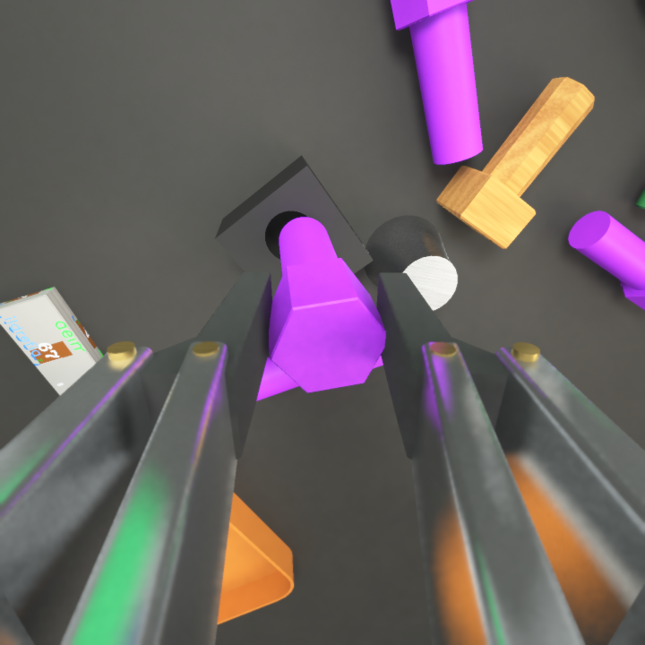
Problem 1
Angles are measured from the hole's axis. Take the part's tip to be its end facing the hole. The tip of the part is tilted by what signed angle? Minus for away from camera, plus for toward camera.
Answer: +3°
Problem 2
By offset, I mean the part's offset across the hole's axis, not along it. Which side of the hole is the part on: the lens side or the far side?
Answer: the far side
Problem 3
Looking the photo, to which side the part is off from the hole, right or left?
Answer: Right
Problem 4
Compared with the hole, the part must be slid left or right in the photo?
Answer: Left
